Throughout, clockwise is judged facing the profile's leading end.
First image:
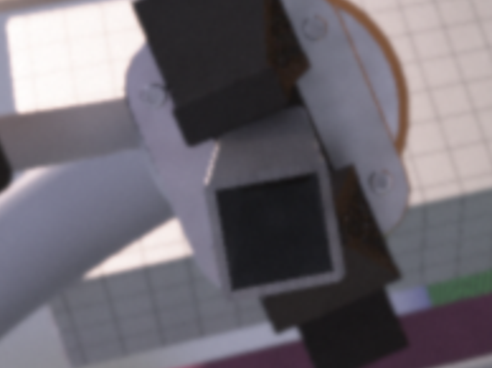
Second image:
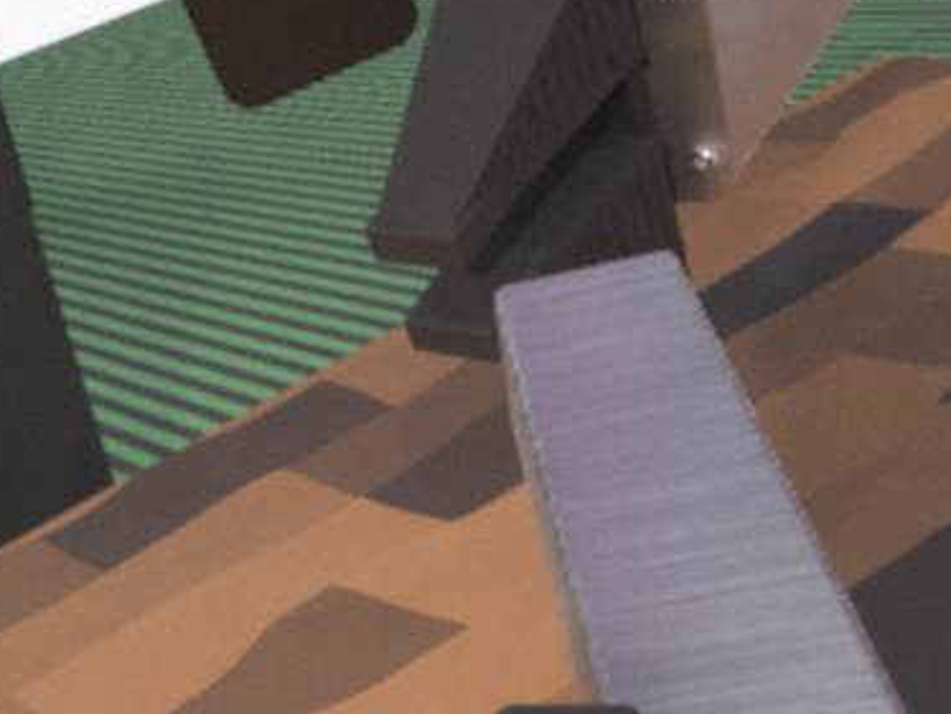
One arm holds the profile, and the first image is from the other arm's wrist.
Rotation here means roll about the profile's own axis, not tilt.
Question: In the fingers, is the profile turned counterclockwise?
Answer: No

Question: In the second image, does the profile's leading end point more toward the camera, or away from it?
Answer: Away
